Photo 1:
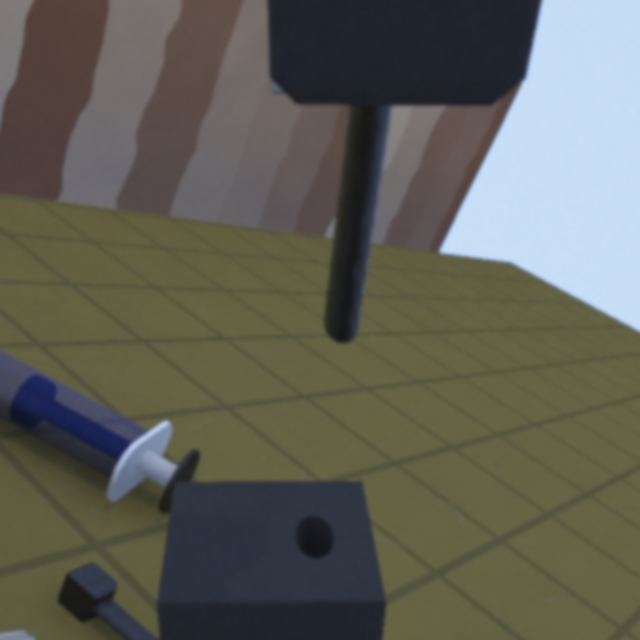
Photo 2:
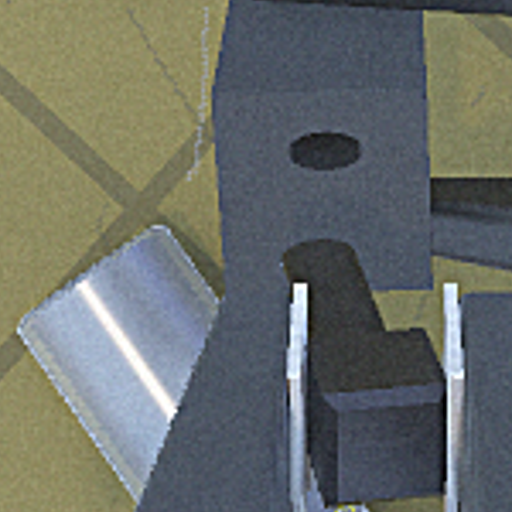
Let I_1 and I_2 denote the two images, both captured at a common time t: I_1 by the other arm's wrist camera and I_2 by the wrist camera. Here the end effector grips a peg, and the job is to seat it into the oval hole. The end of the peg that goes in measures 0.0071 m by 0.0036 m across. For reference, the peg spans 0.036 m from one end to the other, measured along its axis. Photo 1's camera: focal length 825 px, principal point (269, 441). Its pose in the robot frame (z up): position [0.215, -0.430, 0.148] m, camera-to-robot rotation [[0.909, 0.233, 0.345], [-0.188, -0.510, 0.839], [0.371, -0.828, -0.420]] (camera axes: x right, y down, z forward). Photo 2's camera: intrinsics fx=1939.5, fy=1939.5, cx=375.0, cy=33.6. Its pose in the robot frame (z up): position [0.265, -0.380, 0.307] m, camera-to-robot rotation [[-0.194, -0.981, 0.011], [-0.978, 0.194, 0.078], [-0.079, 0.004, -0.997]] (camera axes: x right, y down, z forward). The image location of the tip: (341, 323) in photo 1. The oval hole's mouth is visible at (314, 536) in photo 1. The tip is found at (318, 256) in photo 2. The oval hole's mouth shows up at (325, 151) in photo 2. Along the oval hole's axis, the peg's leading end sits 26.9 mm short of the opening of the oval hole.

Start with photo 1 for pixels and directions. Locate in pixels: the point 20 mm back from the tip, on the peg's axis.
(368, 124)
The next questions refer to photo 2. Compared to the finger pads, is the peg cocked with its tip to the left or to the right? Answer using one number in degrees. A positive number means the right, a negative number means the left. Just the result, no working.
-10.2
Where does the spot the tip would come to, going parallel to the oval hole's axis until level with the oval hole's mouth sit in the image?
(325, 135)
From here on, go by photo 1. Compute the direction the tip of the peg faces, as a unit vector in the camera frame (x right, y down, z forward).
[-0.06, 0.75, 0.66]
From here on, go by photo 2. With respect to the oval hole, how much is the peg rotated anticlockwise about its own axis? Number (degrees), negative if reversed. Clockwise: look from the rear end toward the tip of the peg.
-2.1
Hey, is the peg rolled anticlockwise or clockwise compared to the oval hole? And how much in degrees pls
Clockwise, 2.1°
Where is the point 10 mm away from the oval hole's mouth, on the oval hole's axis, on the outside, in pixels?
(323, 193)
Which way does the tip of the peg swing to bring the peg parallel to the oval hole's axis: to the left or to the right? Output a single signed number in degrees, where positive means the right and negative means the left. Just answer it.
10.0
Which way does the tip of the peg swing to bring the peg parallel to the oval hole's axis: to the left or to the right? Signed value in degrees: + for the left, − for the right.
-10.0
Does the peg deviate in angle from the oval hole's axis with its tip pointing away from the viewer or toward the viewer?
Away
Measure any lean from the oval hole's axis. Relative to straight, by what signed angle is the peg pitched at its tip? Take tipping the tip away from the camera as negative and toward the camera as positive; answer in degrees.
-4.0°
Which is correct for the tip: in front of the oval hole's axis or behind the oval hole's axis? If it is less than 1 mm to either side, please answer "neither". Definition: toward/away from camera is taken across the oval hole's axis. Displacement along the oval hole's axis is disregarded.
In front
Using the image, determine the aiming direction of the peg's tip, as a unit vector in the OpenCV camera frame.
[-0.18, -0.31, 0.93]
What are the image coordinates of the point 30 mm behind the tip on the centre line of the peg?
(375, 415)
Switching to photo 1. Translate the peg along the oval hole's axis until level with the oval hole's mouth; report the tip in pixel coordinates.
(330, 536)
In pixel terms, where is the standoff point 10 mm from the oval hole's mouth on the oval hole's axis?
(317, 464)
